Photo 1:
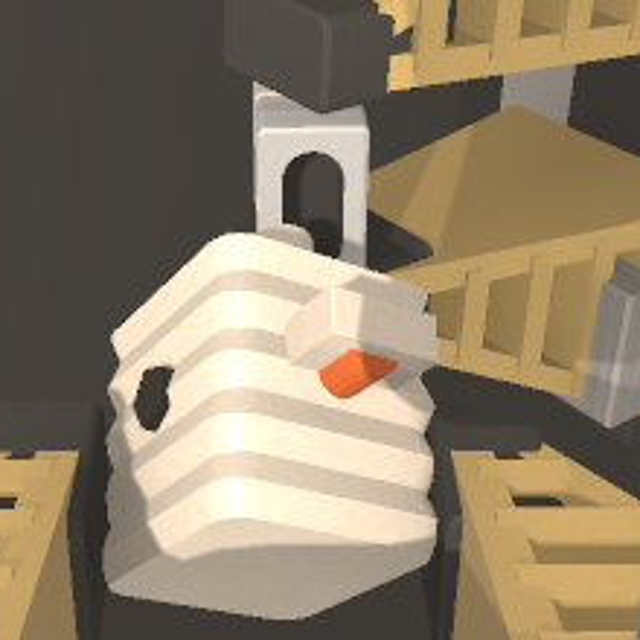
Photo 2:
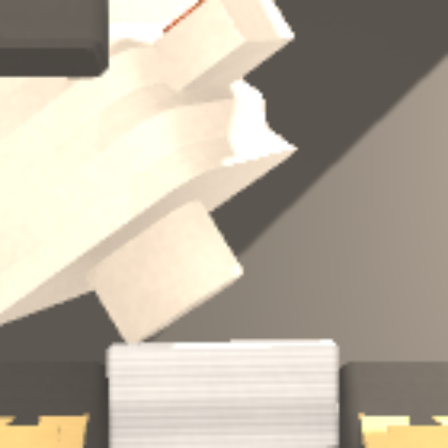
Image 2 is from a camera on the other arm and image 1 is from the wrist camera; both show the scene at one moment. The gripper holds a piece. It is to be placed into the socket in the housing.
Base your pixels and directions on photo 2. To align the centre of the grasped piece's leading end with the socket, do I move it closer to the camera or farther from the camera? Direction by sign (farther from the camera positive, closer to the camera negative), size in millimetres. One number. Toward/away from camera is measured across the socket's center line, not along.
-4
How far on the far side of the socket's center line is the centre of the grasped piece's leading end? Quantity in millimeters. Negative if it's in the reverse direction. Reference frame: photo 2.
+4
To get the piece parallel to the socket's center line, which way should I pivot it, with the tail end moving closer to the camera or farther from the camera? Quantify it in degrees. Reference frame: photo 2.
1 degree closer
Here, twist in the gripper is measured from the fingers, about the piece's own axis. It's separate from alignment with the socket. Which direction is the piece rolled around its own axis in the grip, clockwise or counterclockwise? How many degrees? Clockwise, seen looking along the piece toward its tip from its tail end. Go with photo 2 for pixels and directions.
31 degrees clockwise
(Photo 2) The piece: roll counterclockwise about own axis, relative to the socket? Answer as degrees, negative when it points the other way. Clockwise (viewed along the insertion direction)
-31
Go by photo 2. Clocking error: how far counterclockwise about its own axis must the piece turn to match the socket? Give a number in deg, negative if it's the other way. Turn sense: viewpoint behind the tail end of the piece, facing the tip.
+31
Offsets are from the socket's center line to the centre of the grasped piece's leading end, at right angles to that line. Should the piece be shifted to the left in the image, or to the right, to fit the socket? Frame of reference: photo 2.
It should be shifted to the right.
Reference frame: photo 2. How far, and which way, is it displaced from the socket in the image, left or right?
3 mm left
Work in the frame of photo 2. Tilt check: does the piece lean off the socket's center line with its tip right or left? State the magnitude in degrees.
30 degrees right
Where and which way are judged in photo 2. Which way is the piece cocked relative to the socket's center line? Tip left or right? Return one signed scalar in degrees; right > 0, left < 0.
+30
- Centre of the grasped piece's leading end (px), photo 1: [265, 254]
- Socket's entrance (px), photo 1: [312, 213]
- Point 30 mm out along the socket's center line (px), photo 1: [336, 409]
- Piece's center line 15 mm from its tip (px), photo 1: [265, 409]
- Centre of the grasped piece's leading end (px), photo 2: [186, 310]
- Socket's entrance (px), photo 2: [221, 343]
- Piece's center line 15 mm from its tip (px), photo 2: [85, 145]
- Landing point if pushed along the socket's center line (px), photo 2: [186, 345]
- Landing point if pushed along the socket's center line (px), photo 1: [264, 239]
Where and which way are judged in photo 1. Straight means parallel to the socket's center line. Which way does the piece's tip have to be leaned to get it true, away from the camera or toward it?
Away
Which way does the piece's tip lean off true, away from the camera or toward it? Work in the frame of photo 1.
Toward
